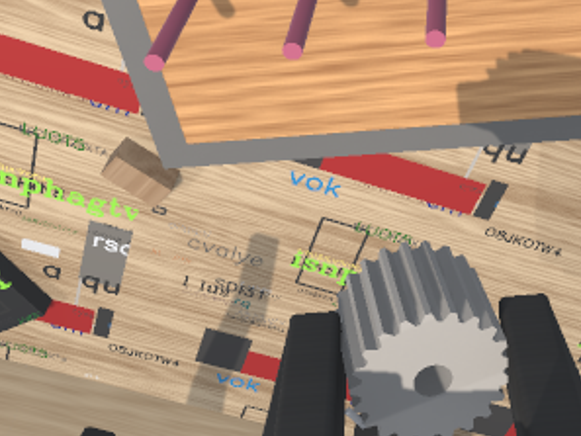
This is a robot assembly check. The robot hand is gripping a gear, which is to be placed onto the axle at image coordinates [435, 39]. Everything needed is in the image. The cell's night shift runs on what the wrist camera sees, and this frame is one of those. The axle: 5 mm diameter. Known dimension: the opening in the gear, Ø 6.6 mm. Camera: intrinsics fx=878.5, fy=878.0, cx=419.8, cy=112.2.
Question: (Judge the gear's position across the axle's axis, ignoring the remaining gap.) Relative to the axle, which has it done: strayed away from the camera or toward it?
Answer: away
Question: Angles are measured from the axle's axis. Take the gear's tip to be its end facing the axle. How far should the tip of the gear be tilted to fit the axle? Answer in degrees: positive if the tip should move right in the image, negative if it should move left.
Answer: +14°
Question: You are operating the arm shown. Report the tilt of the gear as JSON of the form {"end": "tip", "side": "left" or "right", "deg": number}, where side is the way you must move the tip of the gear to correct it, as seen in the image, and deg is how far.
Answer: {"end": "tip", "side": "right", "deg": 14}
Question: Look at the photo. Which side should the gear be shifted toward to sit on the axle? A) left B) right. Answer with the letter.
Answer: B
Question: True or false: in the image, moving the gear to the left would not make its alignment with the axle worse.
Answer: False
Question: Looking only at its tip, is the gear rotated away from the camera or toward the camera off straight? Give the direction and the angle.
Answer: Away from the camera, 11°
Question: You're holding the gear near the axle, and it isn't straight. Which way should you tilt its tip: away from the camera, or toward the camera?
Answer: toward
